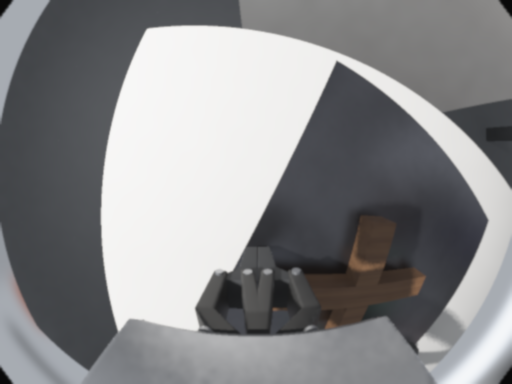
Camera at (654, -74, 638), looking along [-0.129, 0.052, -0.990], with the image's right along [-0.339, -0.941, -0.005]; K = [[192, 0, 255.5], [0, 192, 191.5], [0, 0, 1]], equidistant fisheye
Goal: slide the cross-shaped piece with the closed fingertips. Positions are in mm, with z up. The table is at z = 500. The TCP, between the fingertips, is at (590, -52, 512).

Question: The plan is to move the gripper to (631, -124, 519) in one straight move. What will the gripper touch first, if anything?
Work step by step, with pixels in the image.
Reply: Path of the gripper's tip: (257, 259) to (339, 174)
Height above the table: 12 mm to 19 mm
Nothing is in the way.
Answer: Nothing
